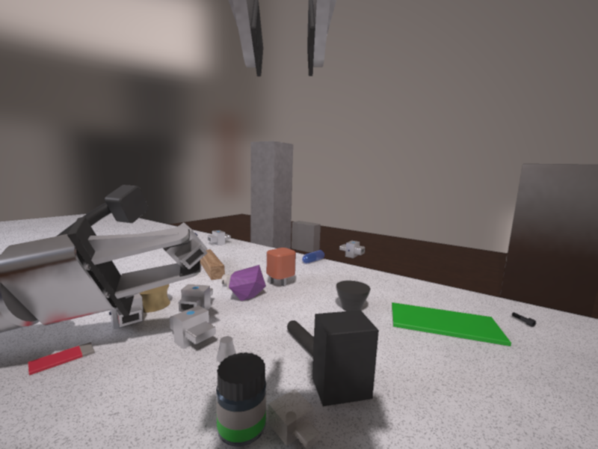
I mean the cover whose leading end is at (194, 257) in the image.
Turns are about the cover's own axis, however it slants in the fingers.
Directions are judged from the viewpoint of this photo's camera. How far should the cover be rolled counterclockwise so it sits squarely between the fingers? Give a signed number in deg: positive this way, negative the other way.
-16
